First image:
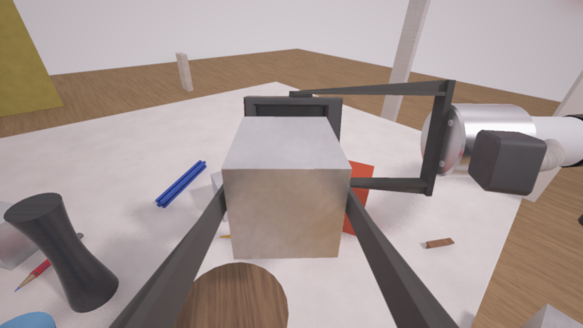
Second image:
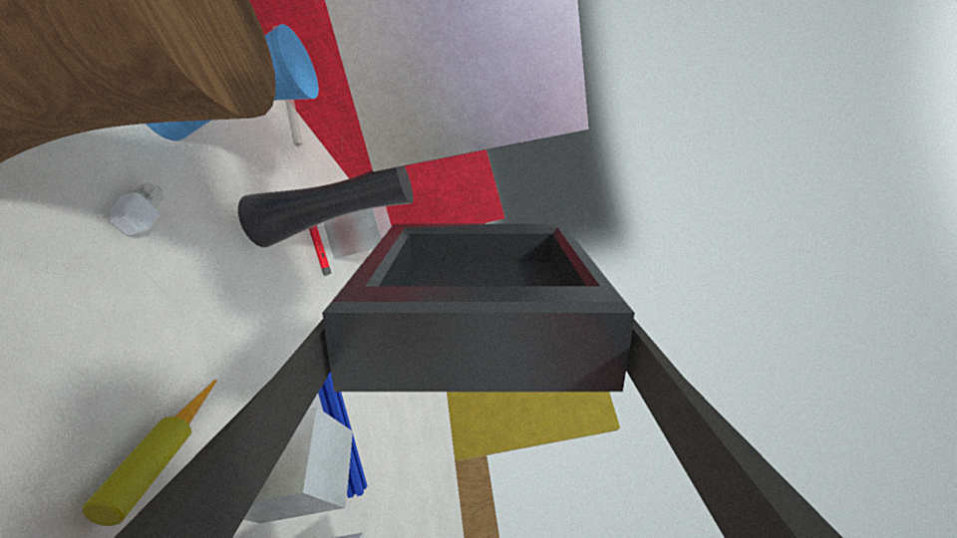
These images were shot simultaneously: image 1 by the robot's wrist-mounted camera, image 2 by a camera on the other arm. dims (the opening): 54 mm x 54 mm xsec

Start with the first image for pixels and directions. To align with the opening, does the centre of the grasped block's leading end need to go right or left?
right
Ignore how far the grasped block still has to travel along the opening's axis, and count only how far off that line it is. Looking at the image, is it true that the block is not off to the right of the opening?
Yes
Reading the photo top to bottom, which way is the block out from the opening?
Toward the bottom
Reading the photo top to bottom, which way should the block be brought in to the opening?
Toward the top
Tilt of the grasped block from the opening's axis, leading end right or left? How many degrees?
left, 1°
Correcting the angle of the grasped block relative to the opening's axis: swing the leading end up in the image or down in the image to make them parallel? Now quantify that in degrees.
down, 11°
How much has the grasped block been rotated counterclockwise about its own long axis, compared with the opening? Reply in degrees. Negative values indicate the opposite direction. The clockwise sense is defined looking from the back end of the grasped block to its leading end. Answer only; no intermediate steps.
0
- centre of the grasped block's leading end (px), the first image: (284, 153)
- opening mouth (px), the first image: (290, 141)
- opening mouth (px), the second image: (481, 250)
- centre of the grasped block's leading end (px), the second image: (478, 142)
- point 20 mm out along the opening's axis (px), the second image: (482, 186)
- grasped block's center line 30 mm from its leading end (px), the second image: (457, 28)
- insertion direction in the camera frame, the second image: [0.00, 0.94, 0.35]
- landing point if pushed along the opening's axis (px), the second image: (478, 246)
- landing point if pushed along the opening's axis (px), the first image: (285, 142)
